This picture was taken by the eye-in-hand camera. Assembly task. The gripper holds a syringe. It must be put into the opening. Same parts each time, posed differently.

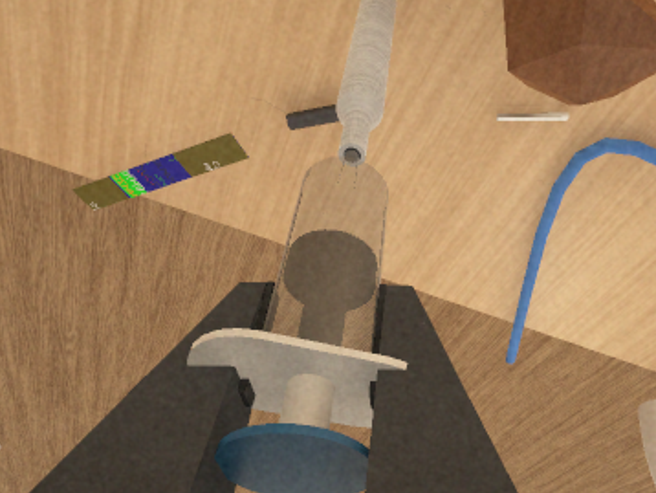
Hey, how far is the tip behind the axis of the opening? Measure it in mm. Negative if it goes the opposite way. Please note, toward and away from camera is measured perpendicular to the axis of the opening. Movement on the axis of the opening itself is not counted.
0.0
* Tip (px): (351, 155)
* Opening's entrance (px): (351, 155)

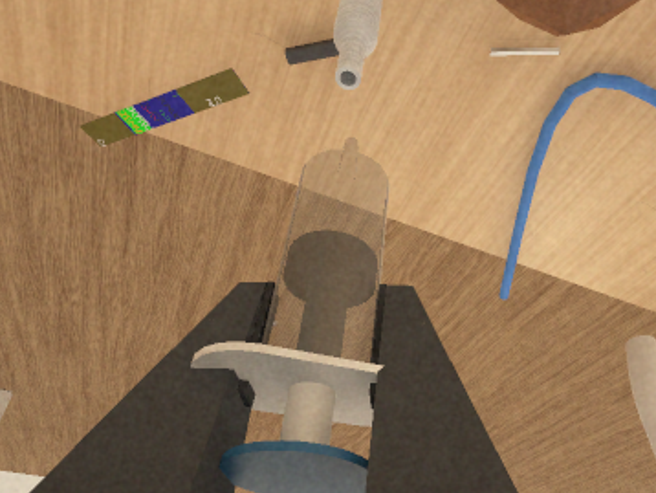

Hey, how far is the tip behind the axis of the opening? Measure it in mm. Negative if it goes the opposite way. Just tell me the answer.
0.7
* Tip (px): (351, 142)
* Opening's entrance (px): (348, 78)
